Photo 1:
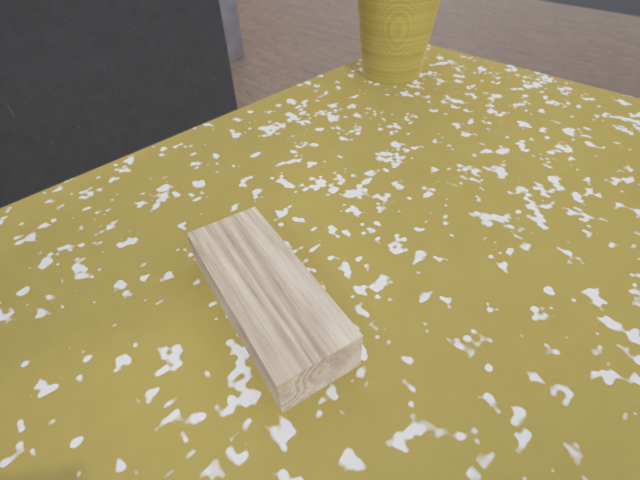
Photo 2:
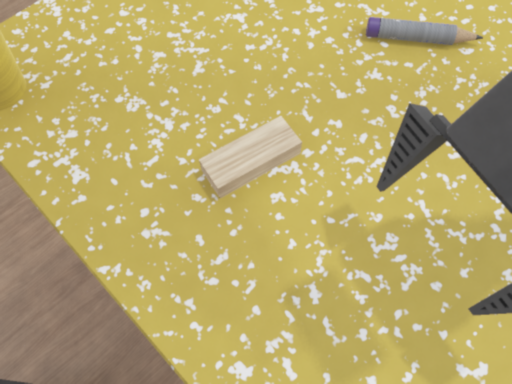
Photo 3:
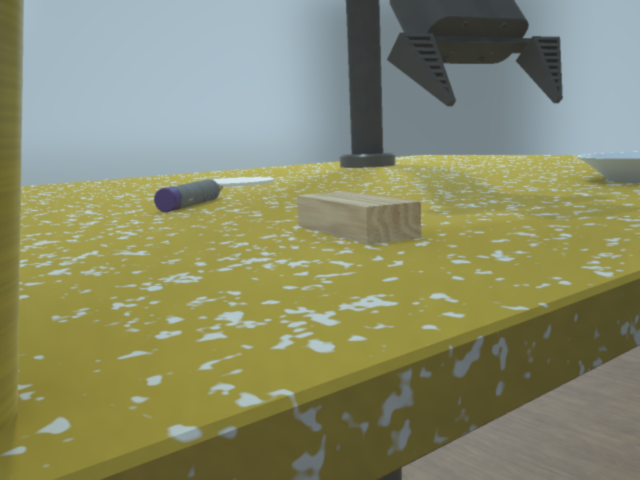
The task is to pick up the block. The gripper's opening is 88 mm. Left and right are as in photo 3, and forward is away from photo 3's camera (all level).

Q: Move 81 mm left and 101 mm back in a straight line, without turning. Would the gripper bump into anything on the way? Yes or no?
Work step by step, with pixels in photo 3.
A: Path of the gripper's tip: [507, 102] to [411, 99]
Height above the table: 72 mm to 72 mm
Nothing is in the way.
Answer: No
